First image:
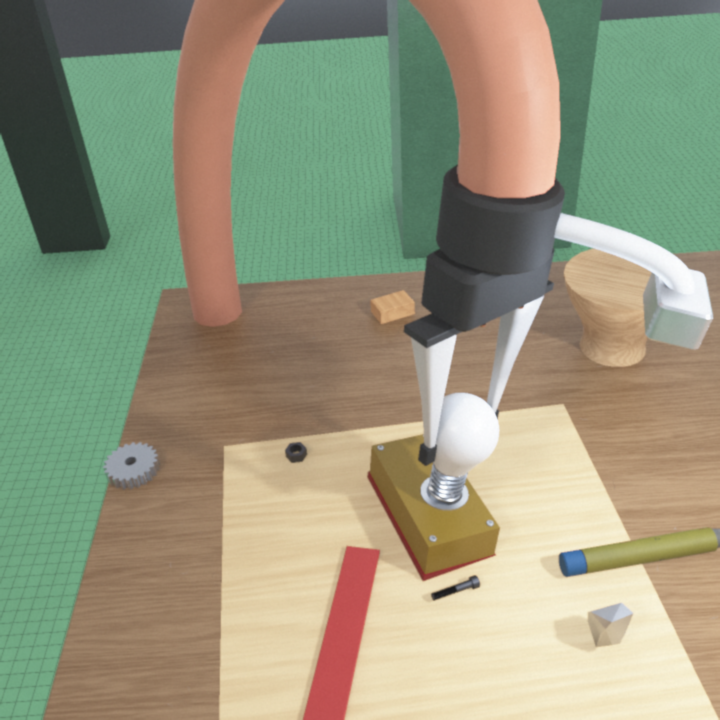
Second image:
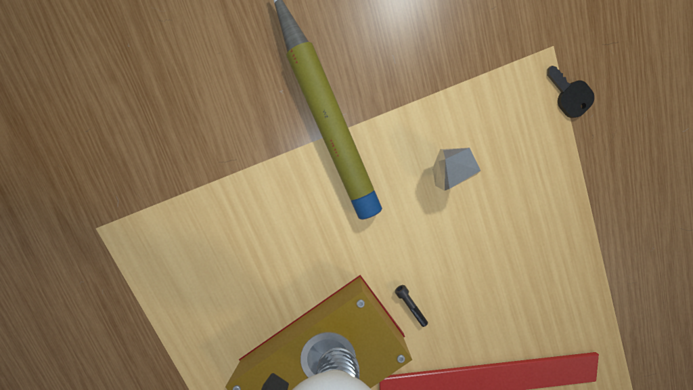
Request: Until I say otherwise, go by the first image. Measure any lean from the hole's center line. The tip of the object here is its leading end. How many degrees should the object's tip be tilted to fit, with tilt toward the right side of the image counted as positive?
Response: 5°

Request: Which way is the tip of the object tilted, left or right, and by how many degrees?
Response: Left, 5 degrees

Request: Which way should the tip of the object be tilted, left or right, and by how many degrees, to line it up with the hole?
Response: Right, 5 degrees

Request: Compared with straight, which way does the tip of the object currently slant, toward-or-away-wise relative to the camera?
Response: Toward the camera

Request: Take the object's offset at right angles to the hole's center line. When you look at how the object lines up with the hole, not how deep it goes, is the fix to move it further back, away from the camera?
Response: Yes
